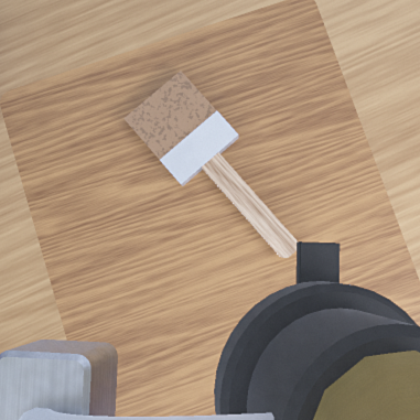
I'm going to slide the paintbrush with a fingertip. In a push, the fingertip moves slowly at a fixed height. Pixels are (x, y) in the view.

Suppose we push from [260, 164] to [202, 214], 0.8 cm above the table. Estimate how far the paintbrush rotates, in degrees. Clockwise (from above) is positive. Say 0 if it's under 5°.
37
